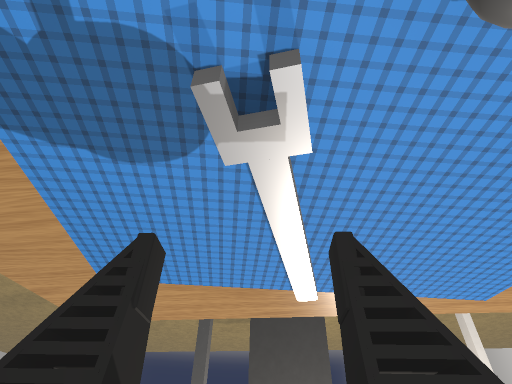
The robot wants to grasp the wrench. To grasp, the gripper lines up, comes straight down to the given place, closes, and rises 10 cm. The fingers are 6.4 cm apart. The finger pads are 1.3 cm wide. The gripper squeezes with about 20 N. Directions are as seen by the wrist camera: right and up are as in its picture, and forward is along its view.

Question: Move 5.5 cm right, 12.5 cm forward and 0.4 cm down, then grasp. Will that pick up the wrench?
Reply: No

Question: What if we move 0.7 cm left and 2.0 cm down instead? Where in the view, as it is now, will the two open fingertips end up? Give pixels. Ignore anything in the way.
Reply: (143, 295) and (312, 296)

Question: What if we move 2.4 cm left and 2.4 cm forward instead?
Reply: (124, 234) and (264, 233)

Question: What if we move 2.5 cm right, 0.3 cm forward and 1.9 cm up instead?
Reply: (226, 193) and (392, 191)

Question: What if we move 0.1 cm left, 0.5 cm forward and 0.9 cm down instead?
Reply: (162, 263) and (325, 262)
